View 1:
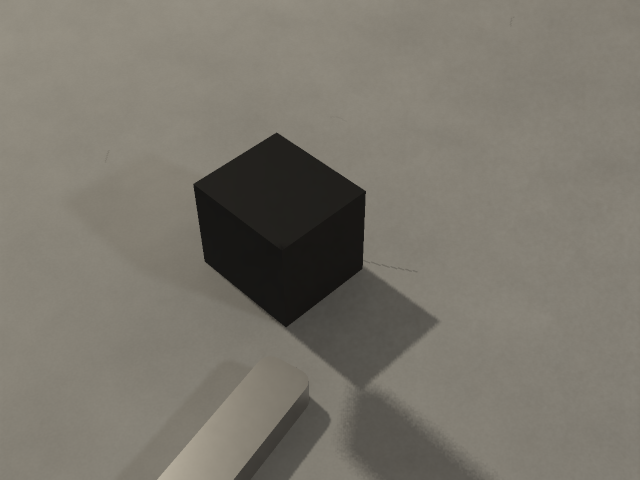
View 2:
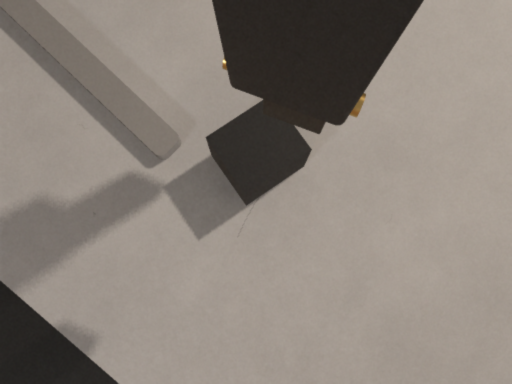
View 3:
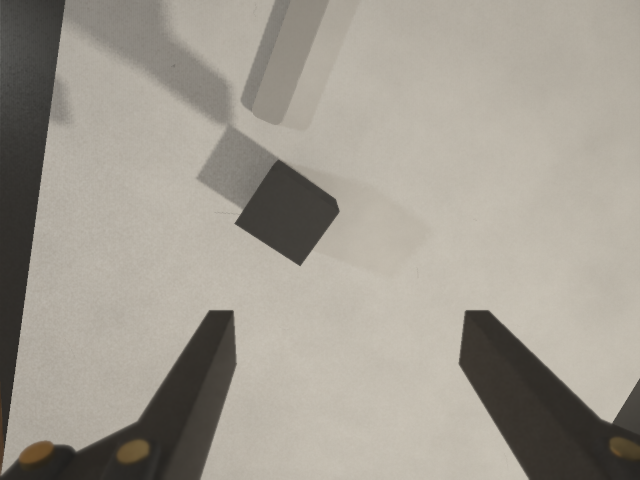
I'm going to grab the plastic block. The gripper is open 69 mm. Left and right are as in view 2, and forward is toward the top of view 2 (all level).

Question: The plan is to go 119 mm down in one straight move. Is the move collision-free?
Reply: No.
